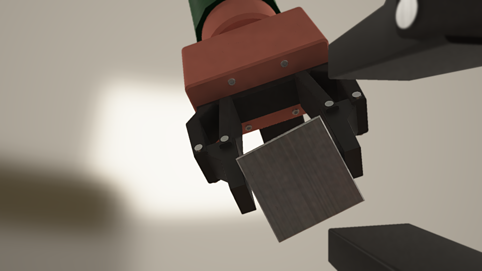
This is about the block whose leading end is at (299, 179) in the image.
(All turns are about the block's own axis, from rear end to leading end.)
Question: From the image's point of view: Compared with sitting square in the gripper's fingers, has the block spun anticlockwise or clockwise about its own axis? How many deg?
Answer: 9 deg anticlockwise
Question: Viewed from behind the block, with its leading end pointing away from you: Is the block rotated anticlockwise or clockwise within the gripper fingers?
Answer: clockwise
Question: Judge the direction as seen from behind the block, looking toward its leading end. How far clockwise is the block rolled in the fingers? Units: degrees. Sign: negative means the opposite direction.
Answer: 9
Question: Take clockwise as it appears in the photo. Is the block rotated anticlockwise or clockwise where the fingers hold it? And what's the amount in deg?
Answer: 9 deg anticlockwise
